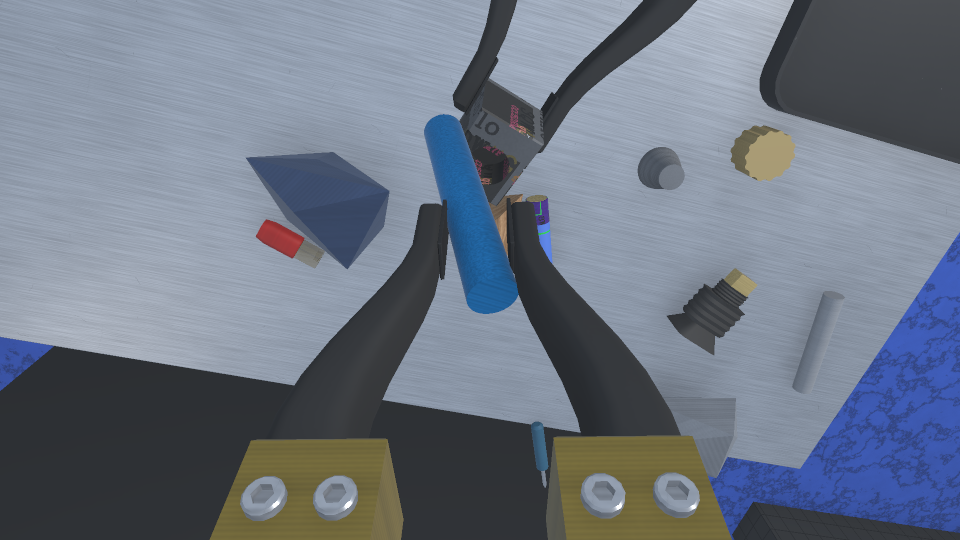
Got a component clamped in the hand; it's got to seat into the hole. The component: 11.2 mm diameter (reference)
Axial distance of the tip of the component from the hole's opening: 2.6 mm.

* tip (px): (443, 131)
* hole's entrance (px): (487, 166)
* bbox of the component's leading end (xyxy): [424, 114, 461, 148]
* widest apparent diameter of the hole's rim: 43 px
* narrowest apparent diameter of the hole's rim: 38 px
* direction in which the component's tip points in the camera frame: [-0.21, -0.71, 0.68]
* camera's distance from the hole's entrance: 16.7 cm
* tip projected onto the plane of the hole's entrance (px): (444, 127)
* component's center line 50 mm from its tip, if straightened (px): (415, 234)

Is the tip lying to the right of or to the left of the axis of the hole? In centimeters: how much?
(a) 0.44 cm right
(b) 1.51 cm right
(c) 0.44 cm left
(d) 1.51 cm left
d

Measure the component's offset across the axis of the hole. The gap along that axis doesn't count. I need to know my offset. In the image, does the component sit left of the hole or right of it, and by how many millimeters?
Left of it, 15.1 mm

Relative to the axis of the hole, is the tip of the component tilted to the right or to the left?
left

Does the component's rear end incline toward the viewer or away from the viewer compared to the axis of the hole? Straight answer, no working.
away

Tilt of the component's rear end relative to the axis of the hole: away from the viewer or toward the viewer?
away

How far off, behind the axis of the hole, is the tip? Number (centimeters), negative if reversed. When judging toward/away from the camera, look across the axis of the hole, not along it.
-0.98
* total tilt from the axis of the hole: 17°
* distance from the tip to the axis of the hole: 1.80 cm
